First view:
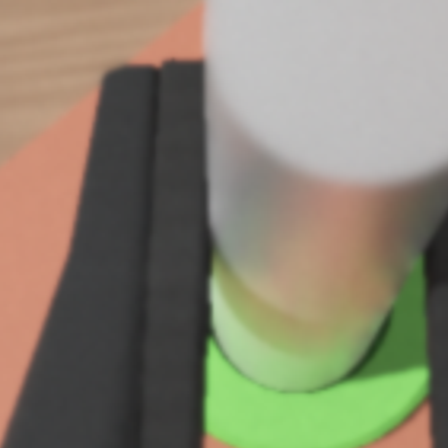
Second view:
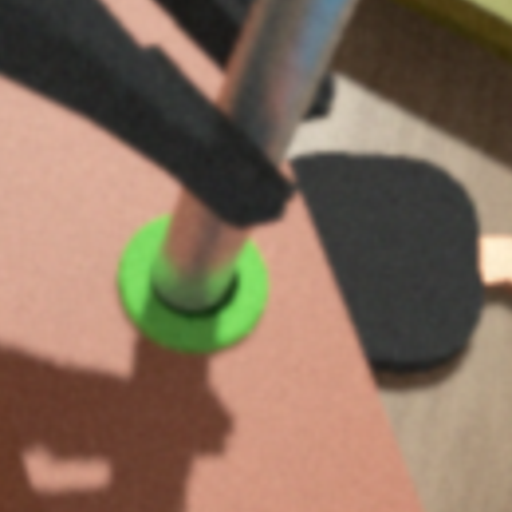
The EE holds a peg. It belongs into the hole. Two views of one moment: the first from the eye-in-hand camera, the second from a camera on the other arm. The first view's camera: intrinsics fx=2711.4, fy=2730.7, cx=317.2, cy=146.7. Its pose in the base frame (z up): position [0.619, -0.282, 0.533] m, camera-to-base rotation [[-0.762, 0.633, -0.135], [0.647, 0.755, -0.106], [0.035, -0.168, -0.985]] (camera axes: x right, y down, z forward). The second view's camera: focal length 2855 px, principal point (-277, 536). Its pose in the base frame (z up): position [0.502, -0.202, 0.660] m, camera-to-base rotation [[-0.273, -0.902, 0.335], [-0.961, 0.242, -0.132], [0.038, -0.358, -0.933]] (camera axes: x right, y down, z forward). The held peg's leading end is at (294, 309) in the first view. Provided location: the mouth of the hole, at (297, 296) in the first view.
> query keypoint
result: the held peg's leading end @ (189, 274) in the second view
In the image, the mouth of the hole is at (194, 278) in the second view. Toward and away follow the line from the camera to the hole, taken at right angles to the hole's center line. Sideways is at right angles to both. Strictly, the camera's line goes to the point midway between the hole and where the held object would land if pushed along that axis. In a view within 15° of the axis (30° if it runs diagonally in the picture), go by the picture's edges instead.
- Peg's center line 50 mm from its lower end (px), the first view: (342, 119)
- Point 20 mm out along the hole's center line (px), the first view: (311, 238)
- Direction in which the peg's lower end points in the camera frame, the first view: [-0.04, 0.17, 0.99]
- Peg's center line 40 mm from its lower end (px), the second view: (276, 66)
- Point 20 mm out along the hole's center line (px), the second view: (235, 182)
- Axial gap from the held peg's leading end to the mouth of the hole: 0 mm
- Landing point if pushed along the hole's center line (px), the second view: (189, 274)
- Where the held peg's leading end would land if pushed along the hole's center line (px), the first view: (294, 309)
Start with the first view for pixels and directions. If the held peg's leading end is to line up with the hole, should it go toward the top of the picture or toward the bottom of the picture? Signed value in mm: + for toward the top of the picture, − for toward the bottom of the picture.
1
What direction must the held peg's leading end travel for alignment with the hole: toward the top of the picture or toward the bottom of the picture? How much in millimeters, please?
Up, 1 mm
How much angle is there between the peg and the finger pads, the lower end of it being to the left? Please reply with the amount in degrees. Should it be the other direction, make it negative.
2
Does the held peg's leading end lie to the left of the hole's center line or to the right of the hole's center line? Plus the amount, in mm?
0 mm
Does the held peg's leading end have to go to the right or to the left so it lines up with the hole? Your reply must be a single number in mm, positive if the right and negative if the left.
0
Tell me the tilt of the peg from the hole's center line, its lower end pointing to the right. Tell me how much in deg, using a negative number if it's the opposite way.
0
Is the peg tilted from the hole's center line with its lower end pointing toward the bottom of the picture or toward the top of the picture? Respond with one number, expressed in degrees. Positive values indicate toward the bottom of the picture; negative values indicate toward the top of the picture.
0
